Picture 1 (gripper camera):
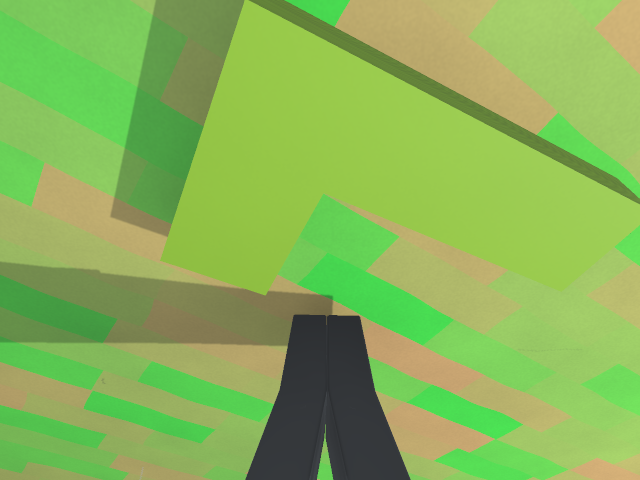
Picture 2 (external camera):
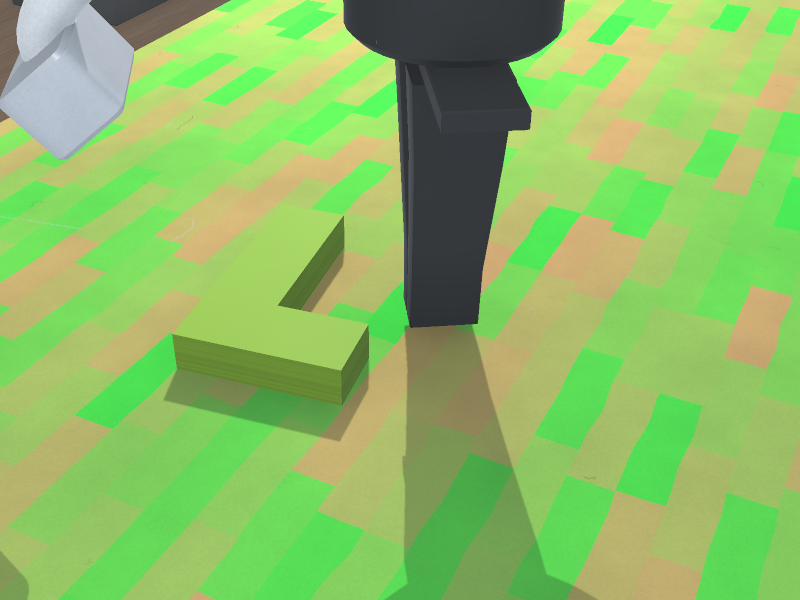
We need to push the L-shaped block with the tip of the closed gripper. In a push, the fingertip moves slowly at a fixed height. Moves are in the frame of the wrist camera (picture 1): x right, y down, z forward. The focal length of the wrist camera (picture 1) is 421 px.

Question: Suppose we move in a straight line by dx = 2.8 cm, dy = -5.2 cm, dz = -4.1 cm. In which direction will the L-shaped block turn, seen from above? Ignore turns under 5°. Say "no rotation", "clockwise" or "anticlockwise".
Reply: anticlockwise

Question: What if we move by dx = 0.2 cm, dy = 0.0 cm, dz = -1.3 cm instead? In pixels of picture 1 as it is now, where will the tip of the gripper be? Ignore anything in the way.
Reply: (334, 353)

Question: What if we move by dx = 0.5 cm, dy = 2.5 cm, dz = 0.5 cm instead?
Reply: (343, 418)
